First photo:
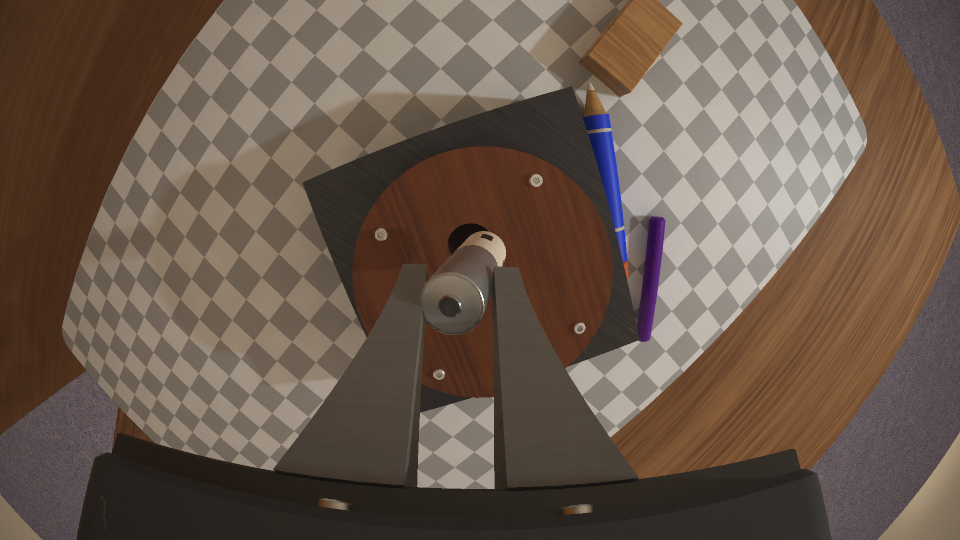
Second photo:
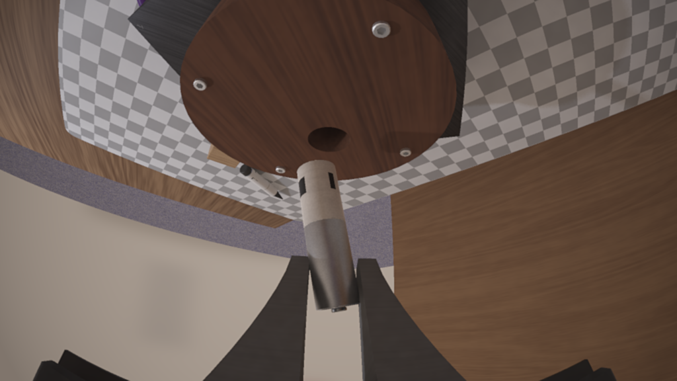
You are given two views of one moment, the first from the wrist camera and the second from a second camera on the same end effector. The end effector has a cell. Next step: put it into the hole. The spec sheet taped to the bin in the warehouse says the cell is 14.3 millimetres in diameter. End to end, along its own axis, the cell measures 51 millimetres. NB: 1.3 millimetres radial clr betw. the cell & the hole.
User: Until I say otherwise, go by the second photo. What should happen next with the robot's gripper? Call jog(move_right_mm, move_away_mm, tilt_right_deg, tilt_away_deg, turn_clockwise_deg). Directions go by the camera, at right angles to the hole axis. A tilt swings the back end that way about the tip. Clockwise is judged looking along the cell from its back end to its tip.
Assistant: jog(4.2, -1.0, -11, 1, 0)
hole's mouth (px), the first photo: [470, 246]
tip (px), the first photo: [484, 252]
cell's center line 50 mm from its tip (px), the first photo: [450, 305]
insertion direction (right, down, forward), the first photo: [-0.04, -0.26, 0.97]
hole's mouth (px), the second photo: [329, 140]
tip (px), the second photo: [316, 169]
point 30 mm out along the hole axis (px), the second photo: [325, 211]
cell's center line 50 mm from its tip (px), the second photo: [338, 307]
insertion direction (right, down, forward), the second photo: [0.02, -0.90, 0.43]
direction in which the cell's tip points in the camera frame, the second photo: [-0.17, -0.89, 0.42]
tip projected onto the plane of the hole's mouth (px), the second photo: [318, 141]
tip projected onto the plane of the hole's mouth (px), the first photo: [482, 244]
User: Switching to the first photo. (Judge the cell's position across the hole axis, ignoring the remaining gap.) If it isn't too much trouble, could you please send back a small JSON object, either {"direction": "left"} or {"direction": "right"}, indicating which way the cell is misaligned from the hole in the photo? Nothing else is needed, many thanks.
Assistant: {"direction": "right"}
